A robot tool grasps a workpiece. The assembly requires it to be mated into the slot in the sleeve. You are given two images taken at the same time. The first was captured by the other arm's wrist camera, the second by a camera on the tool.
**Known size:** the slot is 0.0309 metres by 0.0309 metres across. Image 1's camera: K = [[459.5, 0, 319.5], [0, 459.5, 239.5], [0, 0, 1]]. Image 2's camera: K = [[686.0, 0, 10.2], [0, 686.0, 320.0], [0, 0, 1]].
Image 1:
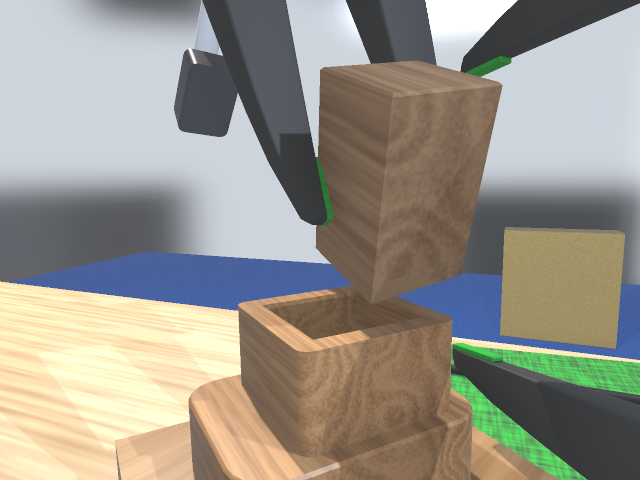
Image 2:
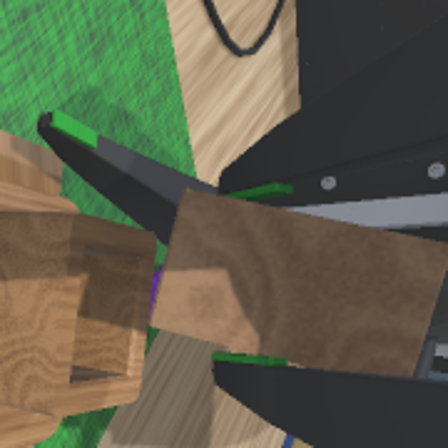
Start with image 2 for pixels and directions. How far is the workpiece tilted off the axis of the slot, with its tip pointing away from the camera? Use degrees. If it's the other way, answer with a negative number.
-21

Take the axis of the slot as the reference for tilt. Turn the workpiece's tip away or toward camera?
away

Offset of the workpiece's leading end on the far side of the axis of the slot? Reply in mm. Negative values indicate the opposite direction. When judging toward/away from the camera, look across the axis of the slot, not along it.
1.2

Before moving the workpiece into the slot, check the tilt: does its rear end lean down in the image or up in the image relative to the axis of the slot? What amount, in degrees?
Down, 8°

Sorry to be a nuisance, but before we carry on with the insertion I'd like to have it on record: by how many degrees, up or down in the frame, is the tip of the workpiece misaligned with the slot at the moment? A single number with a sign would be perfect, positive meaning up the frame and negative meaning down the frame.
+8°
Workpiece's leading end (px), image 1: (385, 262)
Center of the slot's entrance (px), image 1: (338, 310)
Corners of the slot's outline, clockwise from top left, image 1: (266, 305), (355, 291), (417, 316), (315, 337)
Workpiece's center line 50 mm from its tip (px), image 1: (406, 85)
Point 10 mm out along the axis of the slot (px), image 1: (338, 276)
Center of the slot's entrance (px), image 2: (110, 317)
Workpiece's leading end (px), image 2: (167, 258)
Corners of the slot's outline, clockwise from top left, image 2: (86, 248), (143, 258), (130, 375), (71, 384)
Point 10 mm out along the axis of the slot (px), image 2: (148, 322)
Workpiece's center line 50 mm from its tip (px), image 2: (395, 312)
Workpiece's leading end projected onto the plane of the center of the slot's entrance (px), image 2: (119, 255)
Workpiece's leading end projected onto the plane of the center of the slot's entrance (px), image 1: (385, 304)
